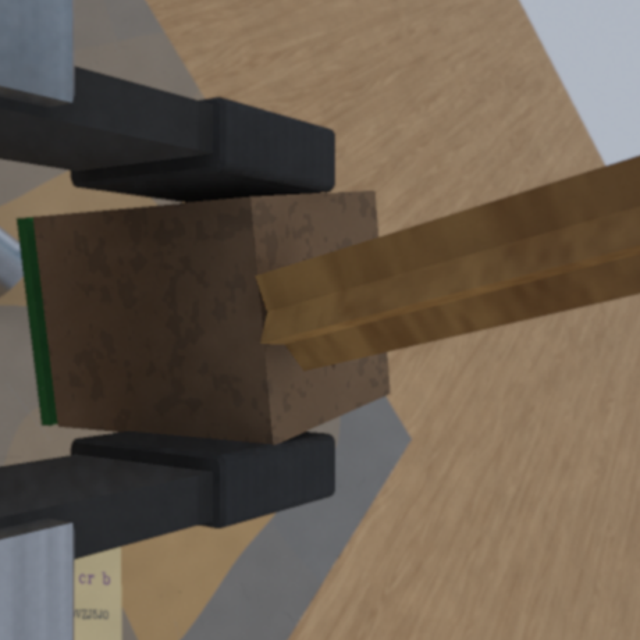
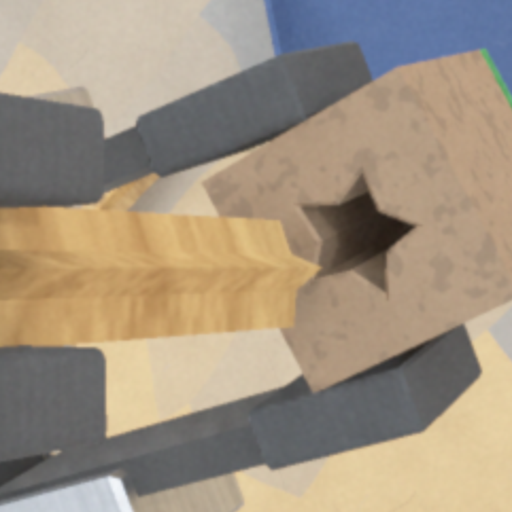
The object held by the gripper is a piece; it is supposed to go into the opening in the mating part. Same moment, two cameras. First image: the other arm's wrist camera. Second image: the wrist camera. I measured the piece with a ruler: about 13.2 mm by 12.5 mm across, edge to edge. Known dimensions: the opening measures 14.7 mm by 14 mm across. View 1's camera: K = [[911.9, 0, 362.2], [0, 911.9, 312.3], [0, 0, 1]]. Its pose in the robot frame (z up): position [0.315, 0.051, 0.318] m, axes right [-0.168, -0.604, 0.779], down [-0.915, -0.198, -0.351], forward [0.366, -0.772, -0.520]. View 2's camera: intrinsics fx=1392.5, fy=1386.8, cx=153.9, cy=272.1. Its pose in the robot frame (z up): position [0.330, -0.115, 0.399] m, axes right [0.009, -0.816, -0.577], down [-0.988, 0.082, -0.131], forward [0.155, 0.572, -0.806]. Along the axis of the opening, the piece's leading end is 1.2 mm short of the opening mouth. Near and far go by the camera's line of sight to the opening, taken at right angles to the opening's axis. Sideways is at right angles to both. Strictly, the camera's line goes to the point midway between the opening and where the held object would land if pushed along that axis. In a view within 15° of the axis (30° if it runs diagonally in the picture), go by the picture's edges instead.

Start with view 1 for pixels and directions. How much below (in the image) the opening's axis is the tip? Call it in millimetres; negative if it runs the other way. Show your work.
Tip at (286, 316), opening at (328, 306)
Gap along the axis ≈ 1.2 mm
Pushed straight in, it lands at (278, 316)
Its miss has a component of 9.5 px toward the bottom of the picture
Scale that way ≈ 7.88 px/mm
Offset = 9.5 / 7.88 = 1.2 mm
Answer: 1.2

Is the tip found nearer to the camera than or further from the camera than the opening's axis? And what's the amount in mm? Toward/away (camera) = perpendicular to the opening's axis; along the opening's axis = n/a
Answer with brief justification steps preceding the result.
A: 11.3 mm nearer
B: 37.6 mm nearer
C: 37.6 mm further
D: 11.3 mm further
View 1: tip at (286, 316), opening at (328, 306)
View 2: tip at (272, 276), opening at (353, 236)
Let g be the gap along the axis, d the offset away from view 1's camera, and s the offset downward in view 1
s ≈ 1.2 mm
In view 1 it looks -5.1 mm out along the axis: 0.83 g + 0.55 d = -5.1
In view 2 it looks 11.0 mm out along the axis: 0.36 g - 0.92 d + 0.12 s = 11.0
Solving: g = 1.3 mm, d = -11.3 mm
Answer: A

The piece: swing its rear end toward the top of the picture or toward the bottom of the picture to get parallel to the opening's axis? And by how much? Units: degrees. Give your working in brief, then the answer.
Tip at (286, 316)
30 mm back along its center line: (509, 255)
If it were straight, that would be at (520, 315)
The difference has a component of 60.6 px toward the top of the picture
At about 9.67 px/mm, that's 60.6 / 9.67 = 6.3 mm
Its rear end leans asin(6.3 / 30) = 12° that way, so its tip points toward the bottom of the picture
Answer: 12° down

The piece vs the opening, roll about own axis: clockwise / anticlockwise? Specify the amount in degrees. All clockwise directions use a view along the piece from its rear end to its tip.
1° anticlockwise

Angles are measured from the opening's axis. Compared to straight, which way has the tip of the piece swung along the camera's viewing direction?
Away from the camera

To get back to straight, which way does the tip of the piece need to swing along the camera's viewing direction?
Toward the camera

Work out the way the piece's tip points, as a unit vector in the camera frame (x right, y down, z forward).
[-0.81, 0.21, 0.54]

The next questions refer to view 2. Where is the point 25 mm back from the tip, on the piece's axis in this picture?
(162, 277)

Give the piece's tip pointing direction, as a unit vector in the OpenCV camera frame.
[0.55, 0.00, 0.84]

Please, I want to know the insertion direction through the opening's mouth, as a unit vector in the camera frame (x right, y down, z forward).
[0.45, -0.19, 0.87]

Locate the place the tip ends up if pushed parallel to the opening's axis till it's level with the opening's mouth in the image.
(276, 274)

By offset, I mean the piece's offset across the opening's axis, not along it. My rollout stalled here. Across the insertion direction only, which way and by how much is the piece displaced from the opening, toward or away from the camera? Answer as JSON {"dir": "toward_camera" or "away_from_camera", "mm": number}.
{"dir": "away_from_camera", "mm": 11.3}
